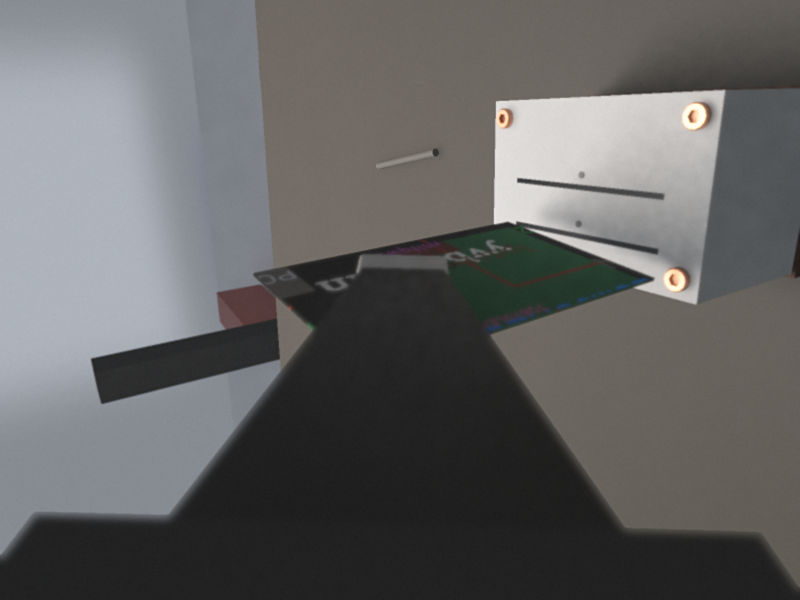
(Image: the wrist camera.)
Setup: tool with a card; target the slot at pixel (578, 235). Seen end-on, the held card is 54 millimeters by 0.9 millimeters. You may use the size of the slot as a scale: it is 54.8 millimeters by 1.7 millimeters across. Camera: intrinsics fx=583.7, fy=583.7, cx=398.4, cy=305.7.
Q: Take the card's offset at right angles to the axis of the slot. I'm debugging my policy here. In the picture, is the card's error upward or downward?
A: Downward

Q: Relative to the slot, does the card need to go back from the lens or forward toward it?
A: Back from the lens, 4.6 mm.

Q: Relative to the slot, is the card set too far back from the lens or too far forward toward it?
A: Too far forward toward the lens, 4.6 mm.

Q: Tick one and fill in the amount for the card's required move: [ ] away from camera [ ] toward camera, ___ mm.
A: Away from camera, 4.6 mm

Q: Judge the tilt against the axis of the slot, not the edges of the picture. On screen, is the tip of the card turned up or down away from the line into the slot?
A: up

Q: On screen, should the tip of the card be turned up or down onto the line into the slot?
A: down

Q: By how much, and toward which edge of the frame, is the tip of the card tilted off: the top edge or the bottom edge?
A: 2° toward the top edge

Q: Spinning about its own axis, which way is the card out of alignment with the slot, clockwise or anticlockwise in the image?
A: It's out clockwise.

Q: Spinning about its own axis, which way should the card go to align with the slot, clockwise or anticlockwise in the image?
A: It should go anticlockwise.

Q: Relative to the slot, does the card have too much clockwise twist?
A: Yes.
